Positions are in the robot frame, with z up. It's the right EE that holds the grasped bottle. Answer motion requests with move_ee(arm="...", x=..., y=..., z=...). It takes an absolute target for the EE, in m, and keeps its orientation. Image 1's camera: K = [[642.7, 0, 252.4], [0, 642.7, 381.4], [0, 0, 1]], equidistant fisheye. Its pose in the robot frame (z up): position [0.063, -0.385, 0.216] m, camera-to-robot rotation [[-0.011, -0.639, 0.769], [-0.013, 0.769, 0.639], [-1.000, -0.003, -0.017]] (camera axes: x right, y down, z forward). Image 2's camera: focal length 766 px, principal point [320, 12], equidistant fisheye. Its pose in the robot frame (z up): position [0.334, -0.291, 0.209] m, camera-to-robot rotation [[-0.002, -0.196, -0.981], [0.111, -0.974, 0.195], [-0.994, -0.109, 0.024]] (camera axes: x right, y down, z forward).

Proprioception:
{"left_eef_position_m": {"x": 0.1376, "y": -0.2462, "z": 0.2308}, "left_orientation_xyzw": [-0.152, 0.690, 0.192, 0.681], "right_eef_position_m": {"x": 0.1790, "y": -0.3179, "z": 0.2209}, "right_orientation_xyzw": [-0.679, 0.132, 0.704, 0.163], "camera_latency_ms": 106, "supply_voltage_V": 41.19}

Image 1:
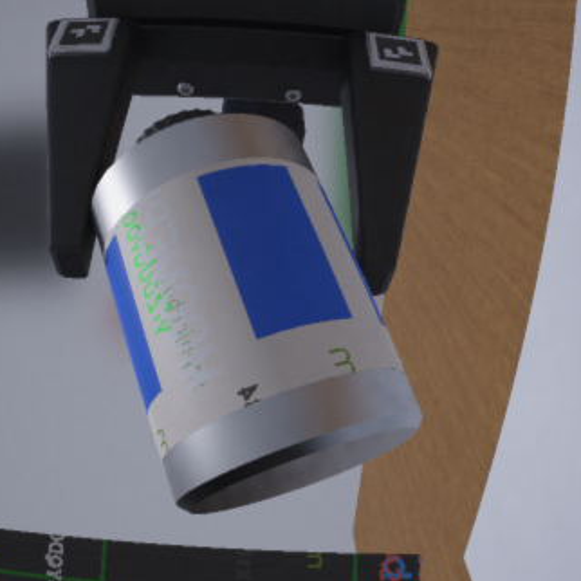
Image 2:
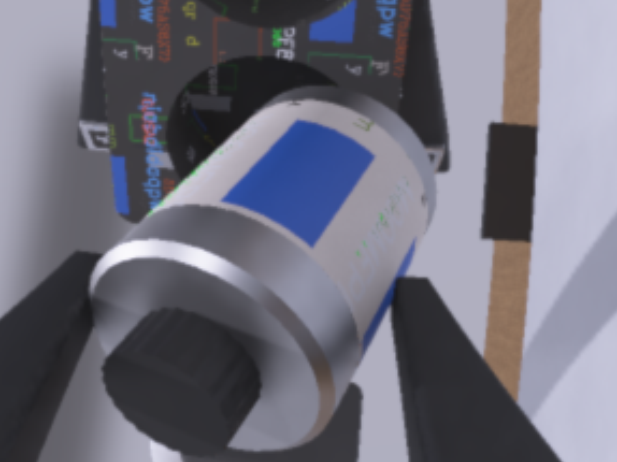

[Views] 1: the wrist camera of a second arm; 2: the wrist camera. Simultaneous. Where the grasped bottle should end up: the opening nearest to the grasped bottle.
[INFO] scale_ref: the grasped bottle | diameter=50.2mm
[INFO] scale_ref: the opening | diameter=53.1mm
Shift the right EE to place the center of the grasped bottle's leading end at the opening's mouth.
move_ee(arm="right", x=0.1653, y=-0.3123, z=0.2411)
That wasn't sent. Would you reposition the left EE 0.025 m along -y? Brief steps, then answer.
Now at {"x": 0.1376, "y": -0.2462, "z": 0.2308}
Move by {"x": 0.0000, "y": -0.0250, "z": 0.0000}
x: 0.1376 + 0.0000 = 0.1376
y: -0.2462 - 0.0250 = -0.2712
z: 0.2308 + 0.0000 = 0.2308
So: move_ee(arm="left", x=0.1376, y=-0.2712, z=0.2308)
